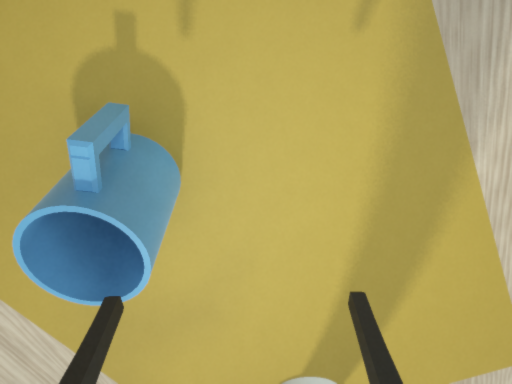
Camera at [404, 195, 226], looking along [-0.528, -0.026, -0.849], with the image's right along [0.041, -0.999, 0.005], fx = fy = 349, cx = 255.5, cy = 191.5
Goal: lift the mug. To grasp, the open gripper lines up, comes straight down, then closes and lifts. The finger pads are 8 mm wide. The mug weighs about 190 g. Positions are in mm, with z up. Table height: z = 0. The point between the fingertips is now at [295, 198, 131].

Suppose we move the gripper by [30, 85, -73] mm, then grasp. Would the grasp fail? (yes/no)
no

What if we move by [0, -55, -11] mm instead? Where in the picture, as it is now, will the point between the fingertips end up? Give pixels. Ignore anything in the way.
[365, 281]

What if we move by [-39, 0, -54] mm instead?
[238, 272]

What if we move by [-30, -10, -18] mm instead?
[256, 313]

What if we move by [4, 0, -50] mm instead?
[239, 216]

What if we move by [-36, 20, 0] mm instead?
[189, 352]

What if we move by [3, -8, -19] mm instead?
[255, 260]

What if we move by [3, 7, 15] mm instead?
[213, 326]
